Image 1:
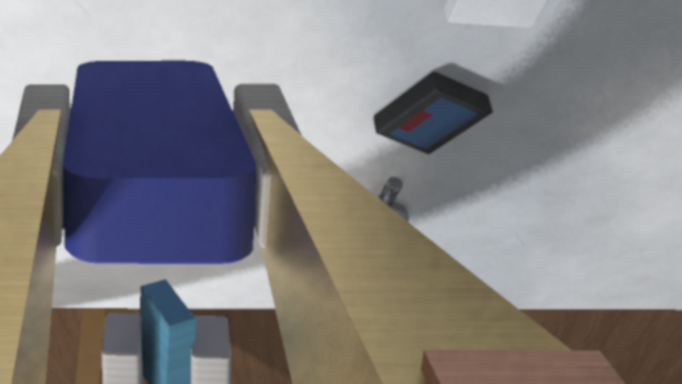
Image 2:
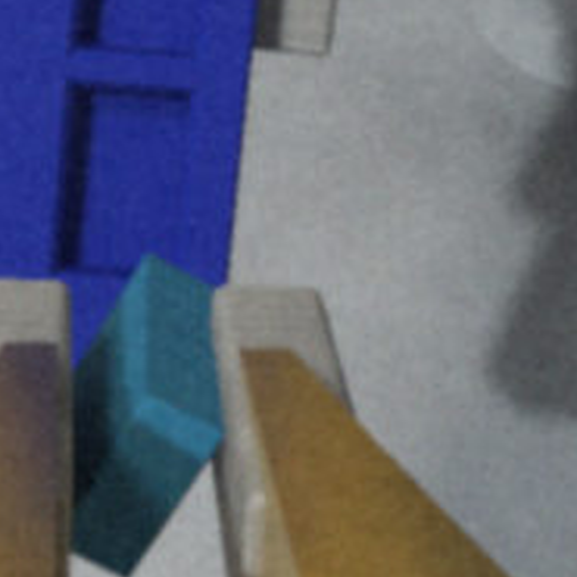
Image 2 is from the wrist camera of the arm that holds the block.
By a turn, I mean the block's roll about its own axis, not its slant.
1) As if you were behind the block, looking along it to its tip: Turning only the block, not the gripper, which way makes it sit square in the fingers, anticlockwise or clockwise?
Anticlockwise
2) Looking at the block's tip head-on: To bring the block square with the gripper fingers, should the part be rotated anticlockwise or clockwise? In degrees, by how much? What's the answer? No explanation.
Clockwise, 28°
